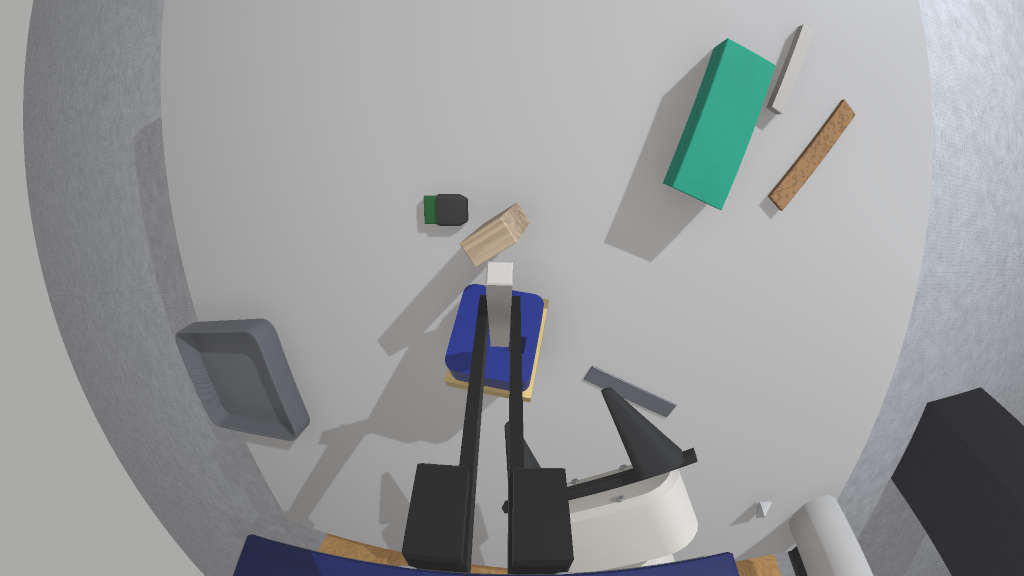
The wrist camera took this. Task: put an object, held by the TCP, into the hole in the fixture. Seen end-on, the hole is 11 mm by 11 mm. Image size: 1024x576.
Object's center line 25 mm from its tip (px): [499, 322]
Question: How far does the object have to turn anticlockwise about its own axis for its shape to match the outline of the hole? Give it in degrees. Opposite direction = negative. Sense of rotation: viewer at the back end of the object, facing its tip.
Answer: -10.1
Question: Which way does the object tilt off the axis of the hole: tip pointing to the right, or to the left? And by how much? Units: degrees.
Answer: 2.0° left
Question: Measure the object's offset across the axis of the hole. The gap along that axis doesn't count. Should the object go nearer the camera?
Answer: No
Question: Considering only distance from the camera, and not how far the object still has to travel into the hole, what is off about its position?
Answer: It is too close to the camera
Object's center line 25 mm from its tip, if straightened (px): [498, 321]
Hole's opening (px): [516, 343]
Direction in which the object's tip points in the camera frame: [-0.03, 0.44, 0.90]
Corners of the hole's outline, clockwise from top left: [509, 334], [526, 337], [523, 353], [506, 350]
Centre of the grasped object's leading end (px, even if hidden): [500, 338]
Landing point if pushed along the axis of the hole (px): [502, 354]
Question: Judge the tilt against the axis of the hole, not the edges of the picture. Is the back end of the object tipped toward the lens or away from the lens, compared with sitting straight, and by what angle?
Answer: Toward the lens, 2.0°
